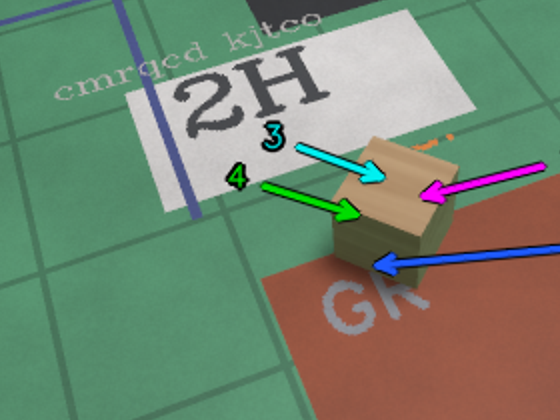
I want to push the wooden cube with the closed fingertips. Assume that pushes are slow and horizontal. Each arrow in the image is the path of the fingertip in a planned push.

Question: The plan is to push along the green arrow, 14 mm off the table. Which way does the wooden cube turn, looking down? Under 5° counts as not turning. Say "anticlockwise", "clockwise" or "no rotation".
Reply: anticlockwise

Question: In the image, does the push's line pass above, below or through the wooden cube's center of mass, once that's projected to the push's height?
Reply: Below it

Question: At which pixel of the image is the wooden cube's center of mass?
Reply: (394, 212)

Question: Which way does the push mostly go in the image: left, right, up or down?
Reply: right
